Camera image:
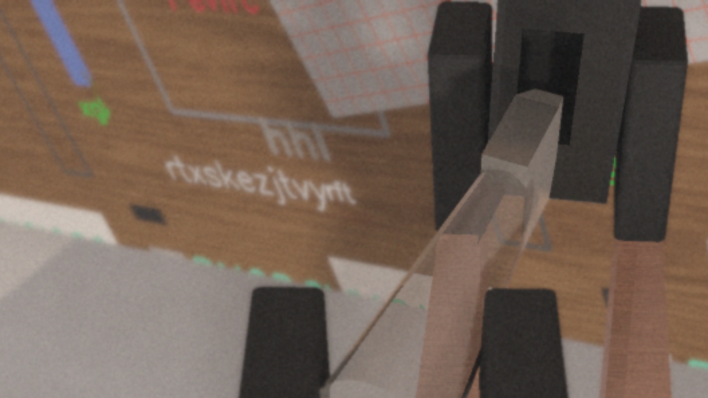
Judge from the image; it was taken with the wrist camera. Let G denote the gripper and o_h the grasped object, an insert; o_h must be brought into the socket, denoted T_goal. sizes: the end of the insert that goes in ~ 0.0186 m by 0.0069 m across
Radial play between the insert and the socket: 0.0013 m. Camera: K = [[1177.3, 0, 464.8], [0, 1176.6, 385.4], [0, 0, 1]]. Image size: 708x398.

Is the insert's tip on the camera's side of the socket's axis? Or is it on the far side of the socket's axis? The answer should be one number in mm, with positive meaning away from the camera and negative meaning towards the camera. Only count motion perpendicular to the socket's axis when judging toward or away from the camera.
2
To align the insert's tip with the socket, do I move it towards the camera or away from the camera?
Towards
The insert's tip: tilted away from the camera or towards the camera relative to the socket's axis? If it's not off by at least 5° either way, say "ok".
ok
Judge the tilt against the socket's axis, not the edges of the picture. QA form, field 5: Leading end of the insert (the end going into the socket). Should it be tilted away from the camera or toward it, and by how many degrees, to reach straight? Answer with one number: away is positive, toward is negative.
3°
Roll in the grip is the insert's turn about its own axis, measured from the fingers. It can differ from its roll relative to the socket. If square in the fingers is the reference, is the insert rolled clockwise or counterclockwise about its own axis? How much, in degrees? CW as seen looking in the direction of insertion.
Counterclockwise, 1°
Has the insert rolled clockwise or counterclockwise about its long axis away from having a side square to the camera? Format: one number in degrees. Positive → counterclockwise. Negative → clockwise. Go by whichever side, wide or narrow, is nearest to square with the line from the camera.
17
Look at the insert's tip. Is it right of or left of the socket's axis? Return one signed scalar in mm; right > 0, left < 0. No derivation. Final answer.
0
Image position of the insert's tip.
(545, 124)
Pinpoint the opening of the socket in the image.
(546, 89)
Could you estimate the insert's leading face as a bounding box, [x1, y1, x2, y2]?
[529, 88, 563, 157]
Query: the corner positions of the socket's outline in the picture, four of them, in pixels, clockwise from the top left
(522, 28), (584, 33), (569, 145), (512, 140)
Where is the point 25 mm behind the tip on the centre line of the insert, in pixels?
(490, 229)
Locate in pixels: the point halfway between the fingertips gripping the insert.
(405, 336)
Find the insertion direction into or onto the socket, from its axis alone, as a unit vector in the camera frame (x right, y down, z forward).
[0.09, -0.76, 0.65]
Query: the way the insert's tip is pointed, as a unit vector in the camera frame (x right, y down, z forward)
[0.37, -0.74, 0.57]
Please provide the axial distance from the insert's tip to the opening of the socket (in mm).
6 mm
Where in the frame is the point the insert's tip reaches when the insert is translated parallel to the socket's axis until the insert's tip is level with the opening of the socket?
(547, 102)
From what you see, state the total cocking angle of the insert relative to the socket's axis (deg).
16°
